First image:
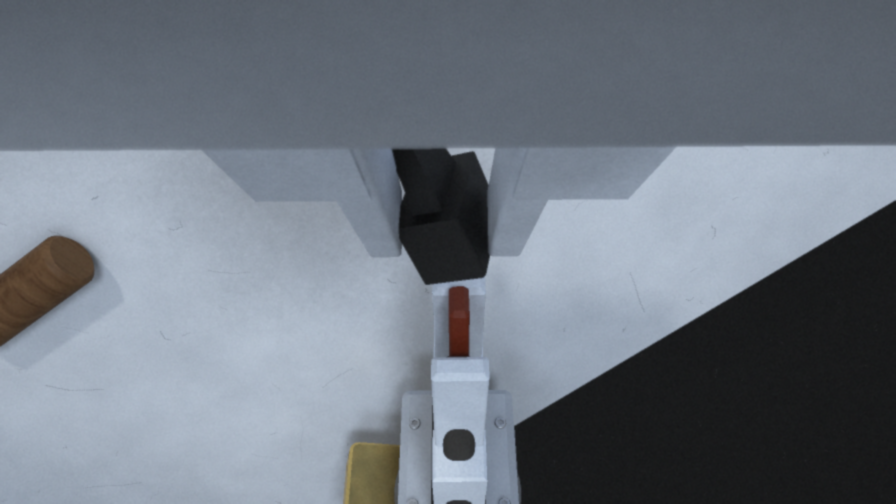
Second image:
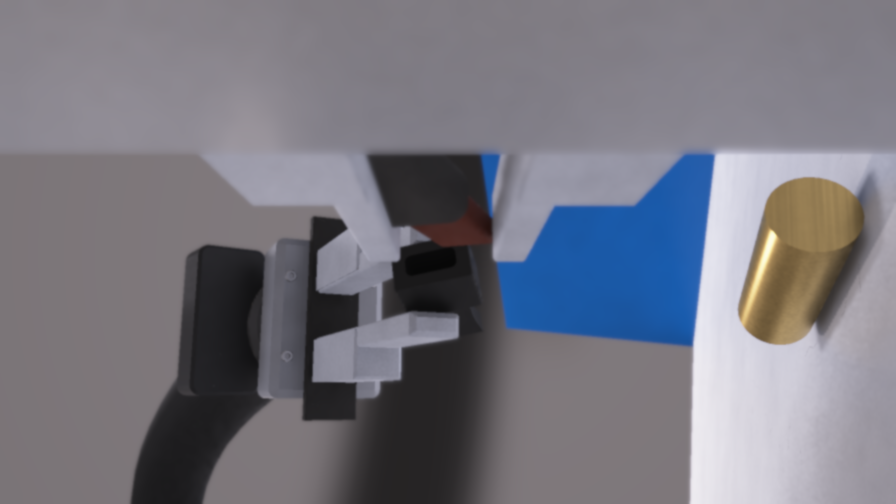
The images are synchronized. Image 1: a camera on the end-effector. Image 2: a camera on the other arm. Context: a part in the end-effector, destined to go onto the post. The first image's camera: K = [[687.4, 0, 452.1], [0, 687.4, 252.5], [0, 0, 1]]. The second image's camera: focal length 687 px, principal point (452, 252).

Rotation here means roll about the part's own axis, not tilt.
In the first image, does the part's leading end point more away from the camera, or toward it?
away
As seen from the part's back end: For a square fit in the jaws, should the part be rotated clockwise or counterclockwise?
counterclockwise
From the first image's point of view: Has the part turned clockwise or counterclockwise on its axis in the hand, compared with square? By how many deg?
clockwise, 12 degrees
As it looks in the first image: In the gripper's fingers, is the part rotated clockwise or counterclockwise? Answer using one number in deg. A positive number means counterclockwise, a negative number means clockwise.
-12
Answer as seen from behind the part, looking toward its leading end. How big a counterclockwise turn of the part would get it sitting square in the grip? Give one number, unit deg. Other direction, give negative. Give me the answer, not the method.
12
